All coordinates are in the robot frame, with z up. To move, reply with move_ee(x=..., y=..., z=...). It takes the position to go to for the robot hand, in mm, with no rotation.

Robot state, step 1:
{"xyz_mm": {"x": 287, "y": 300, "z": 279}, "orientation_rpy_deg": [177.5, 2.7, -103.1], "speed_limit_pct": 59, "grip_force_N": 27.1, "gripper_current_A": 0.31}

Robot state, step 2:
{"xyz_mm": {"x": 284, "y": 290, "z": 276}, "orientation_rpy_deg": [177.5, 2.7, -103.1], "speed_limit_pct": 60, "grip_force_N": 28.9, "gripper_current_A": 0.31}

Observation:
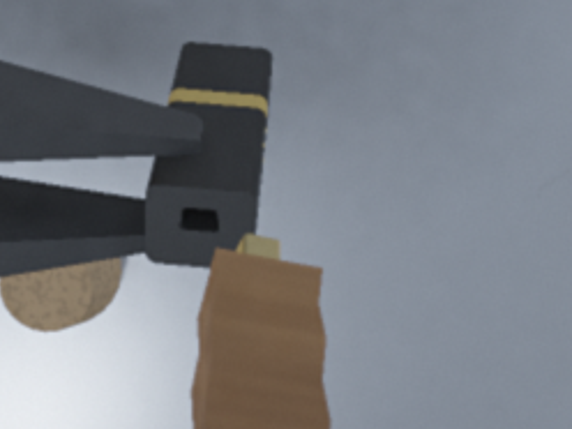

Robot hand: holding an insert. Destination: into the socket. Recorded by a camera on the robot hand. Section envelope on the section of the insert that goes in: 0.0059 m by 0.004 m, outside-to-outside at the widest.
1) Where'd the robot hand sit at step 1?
{"x": 287, "y": 300, "z": 279}
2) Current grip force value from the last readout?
28.9 N
